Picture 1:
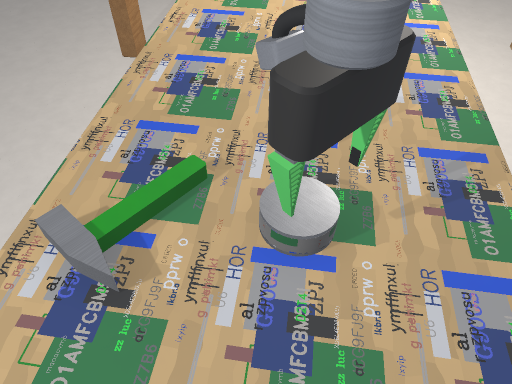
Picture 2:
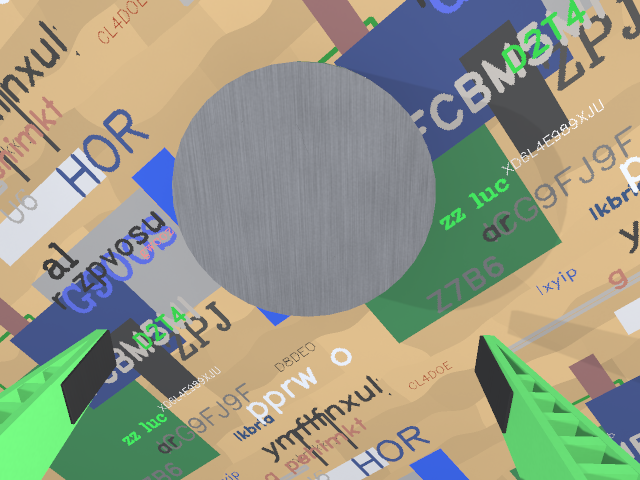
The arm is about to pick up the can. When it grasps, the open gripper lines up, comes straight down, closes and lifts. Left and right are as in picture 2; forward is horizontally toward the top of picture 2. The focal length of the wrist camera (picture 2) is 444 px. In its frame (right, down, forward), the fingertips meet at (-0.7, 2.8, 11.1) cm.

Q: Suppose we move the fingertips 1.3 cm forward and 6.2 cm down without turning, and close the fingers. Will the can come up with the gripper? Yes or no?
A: Yes

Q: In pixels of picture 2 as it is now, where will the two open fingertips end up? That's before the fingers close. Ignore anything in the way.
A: (186, 220) and (432, 221)

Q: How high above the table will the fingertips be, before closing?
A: 1.8 cm
